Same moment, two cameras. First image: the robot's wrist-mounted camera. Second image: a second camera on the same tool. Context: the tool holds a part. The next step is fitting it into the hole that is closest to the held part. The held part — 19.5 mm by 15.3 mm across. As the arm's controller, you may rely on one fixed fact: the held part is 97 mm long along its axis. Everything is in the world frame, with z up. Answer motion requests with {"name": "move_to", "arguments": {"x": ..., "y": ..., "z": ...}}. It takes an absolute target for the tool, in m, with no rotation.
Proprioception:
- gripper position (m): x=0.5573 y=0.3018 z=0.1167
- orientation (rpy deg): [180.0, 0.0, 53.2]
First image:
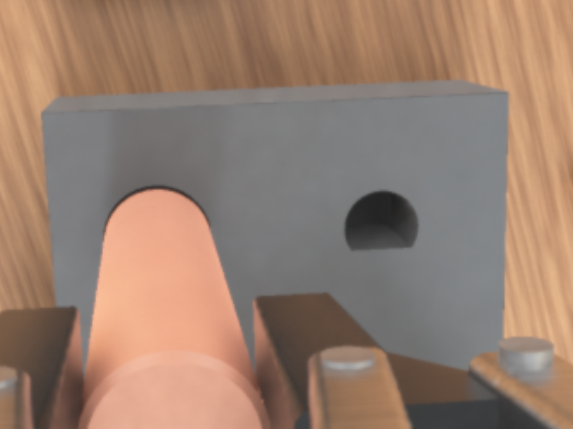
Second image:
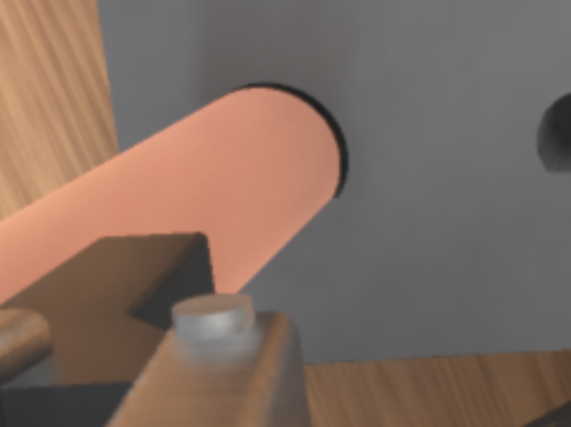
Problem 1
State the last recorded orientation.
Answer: [180.0, 0.0, 53.2]
